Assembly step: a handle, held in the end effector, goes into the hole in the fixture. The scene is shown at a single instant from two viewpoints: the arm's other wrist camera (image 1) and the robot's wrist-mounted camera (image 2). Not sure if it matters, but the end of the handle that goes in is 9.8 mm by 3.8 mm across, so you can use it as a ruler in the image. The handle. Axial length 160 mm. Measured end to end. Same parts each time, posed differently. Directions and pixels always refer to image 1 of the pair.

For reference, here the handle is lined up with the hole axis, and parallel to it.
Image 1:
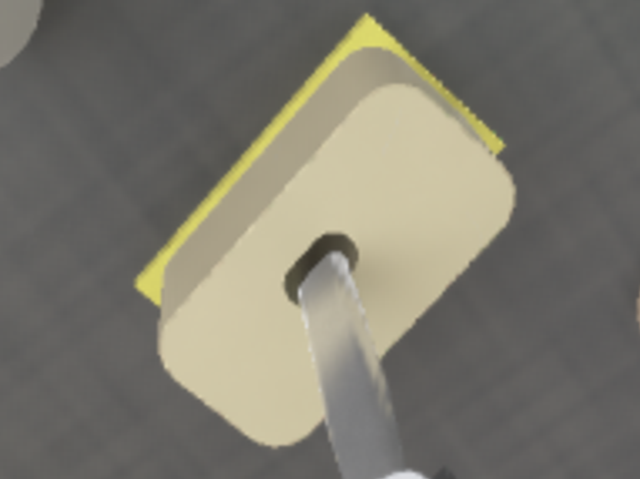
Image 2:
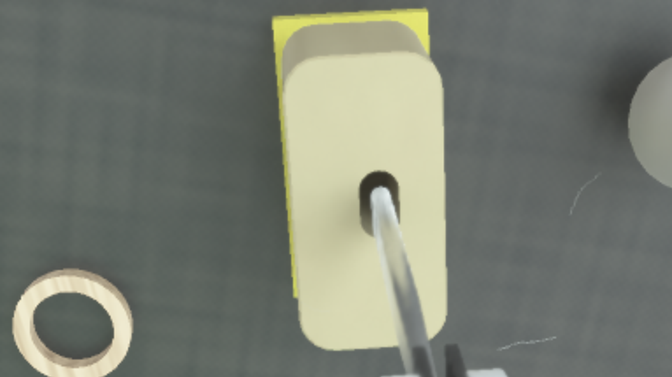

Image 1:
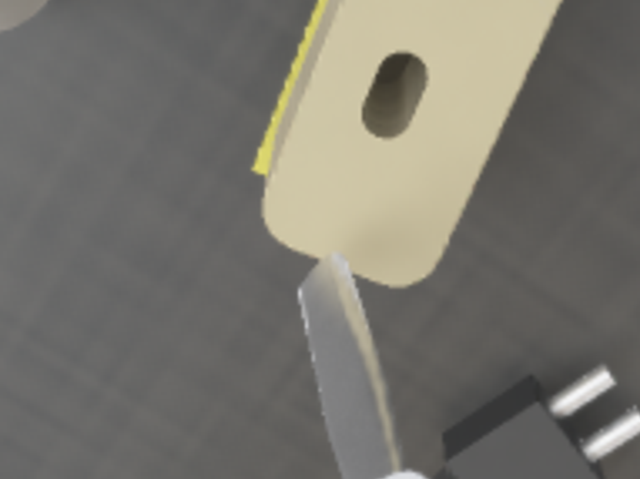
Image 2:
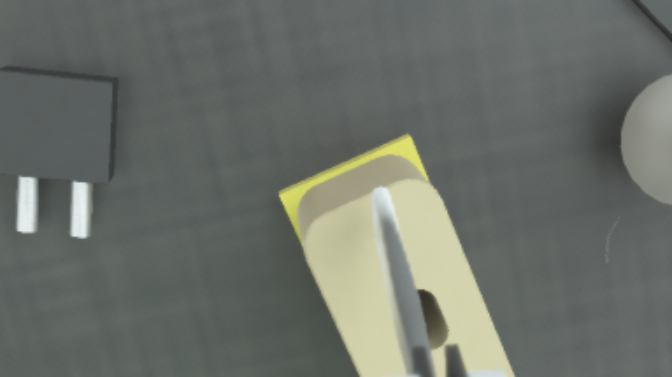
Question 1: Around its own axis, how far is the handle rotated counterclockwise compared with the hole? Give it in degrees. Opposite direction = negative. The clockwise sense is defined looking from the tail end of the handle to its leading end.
-20
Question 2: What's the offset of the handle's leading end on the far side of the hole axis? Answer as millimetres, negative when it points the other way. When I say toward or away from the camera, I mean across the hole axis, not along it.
26
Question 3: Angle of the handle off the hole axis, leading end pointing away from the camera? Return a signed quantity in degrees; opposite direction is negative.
4
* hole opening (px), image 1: x=394, y=95
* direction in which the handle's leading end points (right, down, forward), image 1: [-0.08, -0.44, 0.89]
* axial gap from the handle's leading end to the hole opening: 8 mm

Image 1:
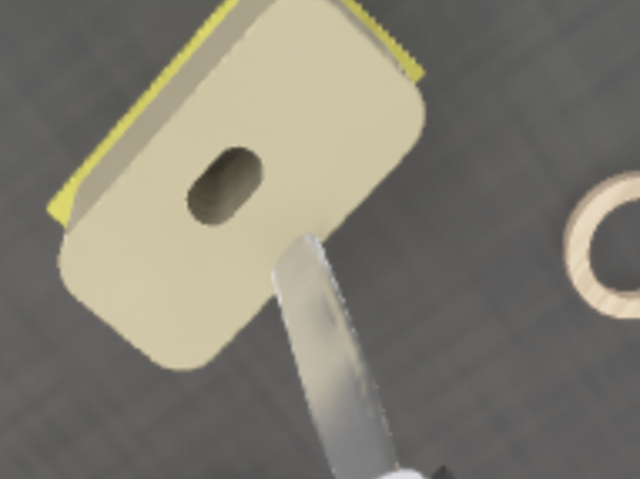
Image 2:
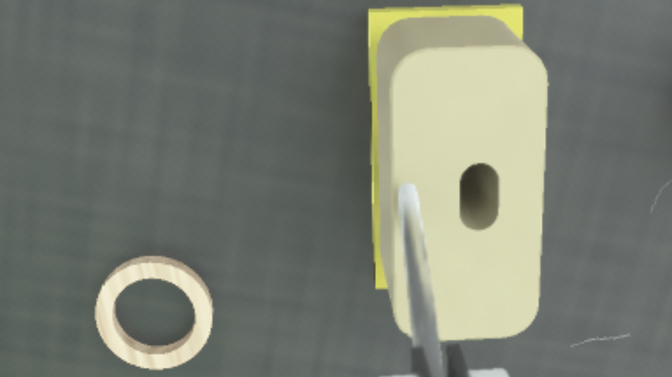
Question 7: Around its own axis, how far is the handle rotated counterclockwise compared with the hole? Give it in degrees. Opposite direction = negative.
1
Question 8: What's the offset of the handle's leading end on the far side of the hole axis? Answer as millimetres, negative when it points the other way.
12
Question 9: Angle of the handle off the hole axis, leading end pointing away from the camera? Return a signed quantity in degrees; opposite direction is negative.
-2
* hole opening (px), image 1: x=225, y=186
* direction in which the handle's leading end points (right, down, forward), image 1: [-0.12, -0.47, 0.87]
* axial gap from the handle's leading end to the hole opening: 1 mm

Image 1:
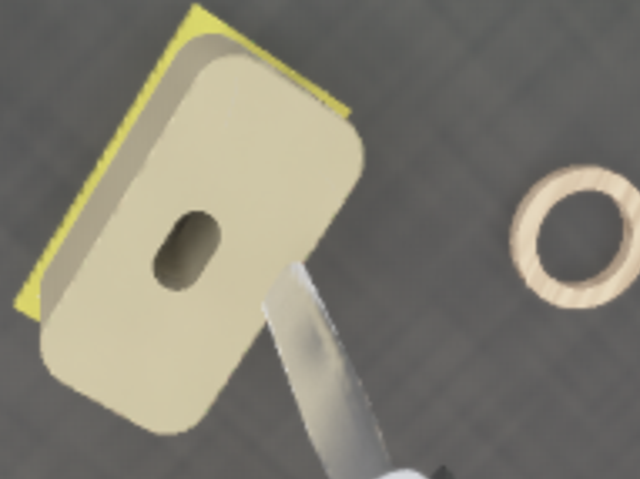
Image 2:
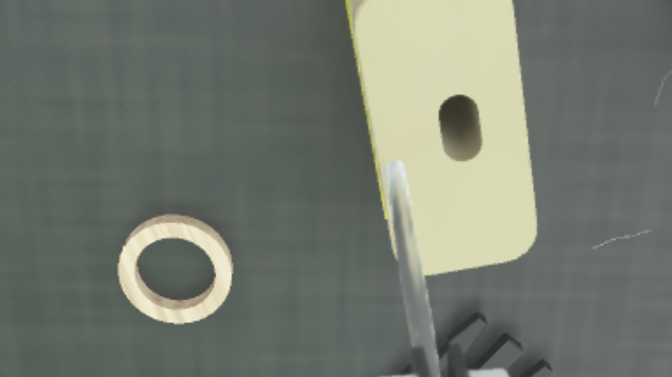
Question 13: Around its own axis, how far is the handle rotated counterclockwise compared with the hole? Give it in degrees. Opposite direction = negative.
1
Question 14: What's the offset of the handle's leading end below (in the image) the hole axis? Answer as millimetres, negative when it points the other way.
4
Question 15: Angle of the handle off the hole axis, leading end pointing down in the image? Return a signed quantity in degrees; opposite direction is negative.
-2
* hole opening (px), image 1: x=186, y=251
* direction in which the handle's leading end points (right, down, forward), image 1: [-0.14, -0.42, 0.90]
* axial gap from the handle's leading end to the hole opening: 7 mm

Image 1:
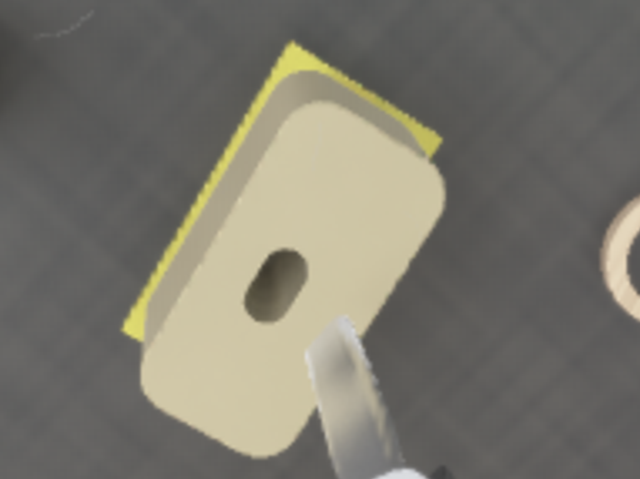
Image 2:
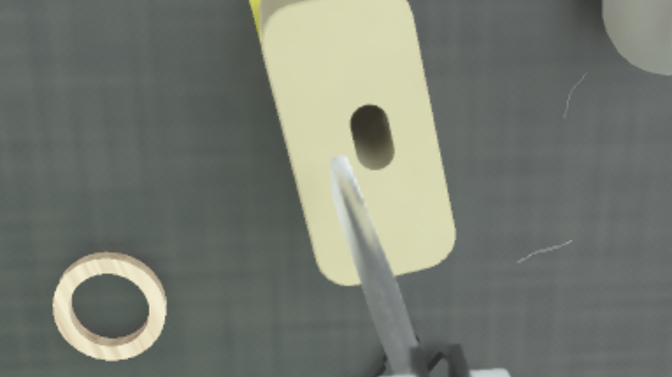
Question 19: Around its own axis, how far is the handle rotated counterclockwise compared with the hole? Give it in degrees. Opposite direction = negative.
-10
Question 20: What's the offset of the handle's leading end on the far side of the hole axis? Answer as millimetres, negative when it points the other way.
6
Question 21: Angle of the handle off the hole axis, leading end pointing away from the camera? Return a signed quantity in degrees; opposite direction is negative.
4
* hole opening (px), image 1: x=276, y=286
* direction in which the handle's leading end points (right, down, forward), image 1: [-0.07, -0.34, 0.94]
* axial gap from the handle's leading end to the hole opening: 16 mm
